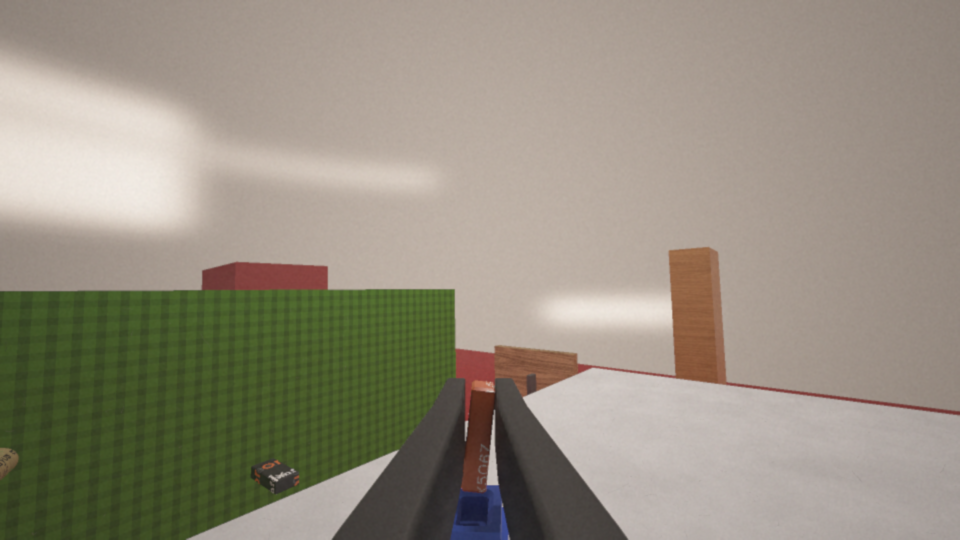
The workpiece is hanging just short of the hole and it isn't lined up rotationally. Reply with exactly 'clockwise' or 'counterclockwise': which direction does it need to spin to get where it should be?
clockwise

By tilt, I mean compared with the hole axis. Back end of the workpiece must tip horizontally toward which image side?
Left

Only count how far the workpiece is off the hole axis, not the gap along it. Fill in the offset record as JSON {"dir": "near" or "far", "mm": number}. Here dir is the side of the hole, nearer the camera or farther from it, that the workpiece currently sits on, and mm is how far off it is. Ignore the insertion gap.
{"dir": "far", "mm": 3.8}

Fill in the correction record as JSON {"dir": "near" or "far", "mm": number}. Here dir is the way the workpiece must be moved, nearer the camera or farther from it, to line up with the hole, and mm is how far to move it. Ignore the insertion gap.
{"dir": "near", "mm": 3.8}

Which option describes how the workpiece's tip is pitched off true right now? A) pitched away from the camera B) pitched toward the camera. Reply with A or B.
B
